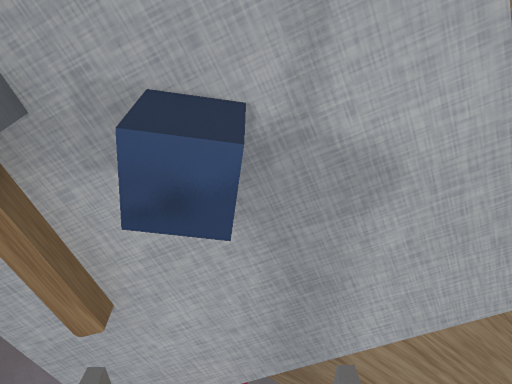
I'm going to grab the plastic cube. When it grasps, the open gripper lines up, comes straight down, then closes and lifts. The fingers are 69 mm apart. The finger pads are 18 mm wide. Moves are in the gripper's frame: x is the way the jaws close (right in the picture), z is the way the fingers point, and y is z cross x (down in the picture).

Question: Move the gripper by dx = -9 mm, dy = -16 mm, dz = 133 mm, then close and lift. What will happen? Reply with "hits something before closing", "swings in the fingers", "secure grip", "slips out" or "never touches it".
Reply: hits something before closing

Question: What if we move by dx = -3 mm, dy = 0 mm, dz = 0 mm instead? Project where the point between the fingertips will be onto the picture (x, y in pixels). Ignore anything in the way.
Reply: (213, 382)

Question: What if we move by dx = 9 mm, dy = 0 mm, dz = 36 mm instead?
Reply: (252, 293)
